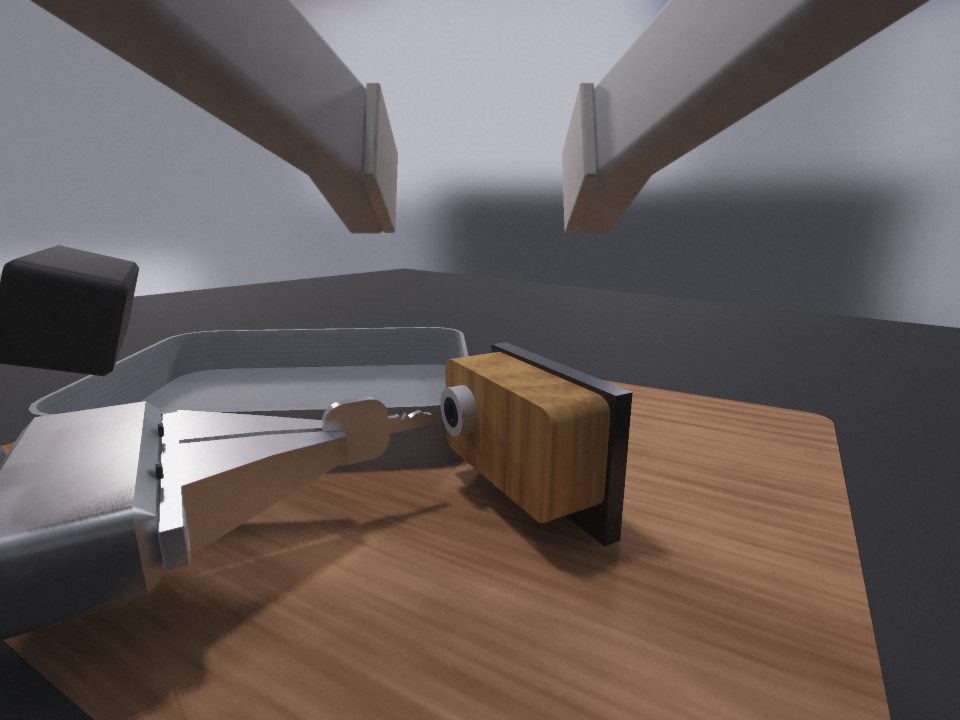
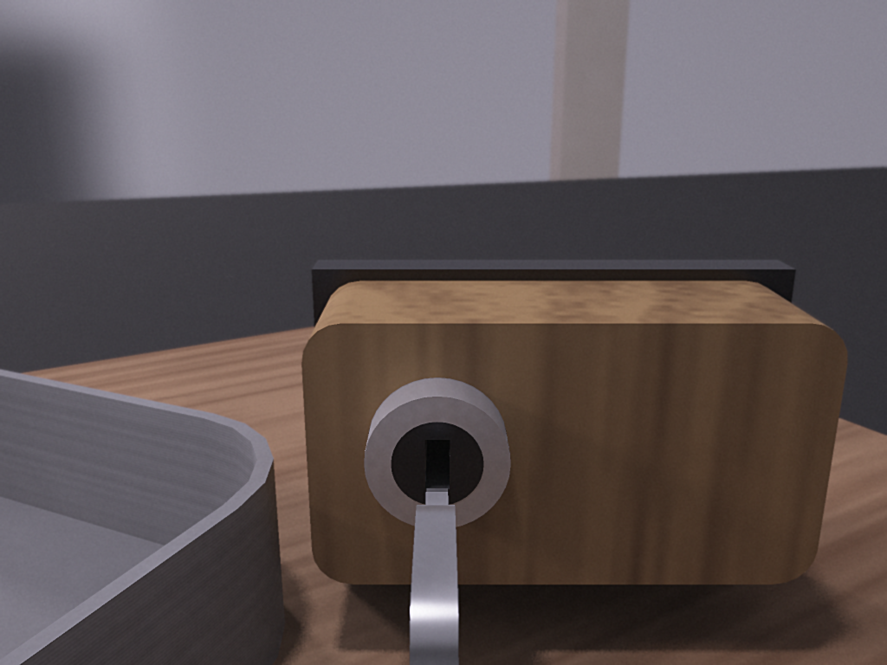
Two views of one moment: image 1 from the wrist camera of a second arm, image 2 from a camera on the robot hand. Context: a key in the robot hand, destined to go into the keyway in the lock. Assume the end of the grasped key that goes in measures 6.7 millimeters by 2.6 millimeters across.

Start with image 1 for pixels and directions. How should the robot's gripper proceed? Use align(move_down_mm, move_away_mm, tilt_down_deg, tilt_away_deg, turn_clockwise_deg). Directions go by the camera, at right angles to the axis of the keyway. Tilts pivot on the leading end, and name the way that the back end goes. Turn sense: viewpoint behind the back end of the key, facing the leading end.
align(0.2, 0.1, 0, 0, 0)
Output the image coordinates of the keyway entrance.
(450, 412)
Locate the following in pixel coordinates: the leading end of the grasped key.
(430, 415)
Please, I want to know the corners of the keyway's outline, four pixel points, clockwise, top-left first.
(448, 402), (452, 404), (452, 422), (449, 419)
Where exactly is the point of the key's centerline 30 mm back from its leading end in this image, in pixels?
(357, 430)
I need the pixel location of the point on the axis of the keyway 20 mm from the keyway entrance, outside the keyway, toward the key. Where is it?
(405, 421)
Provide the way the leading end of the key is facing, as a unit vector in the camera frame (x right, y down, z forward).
[0.87, -0.13, 0.47]
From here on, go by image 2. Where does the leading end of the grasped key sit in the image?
(437, 495)
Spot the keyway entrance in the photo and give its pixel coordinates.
(437, 464)
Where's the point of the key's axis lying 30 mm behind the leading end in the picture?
(435, 656)
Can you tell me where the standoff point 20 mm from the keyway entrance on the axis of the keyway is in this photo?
(436, 544)
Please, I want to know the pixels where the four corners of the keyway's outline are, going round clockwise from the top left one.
(424, 439), (449, 439), (449, 489), (425, 489)
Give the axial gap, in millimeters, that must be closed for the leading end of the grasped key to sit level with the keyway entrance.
9.0 mm
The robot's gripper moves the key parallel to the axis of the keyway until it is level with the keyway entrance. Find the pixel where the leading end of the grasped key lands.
(437, 463)
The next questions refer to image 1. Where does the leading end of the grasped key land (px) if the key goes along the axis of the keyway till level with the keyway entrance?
(450, 411)
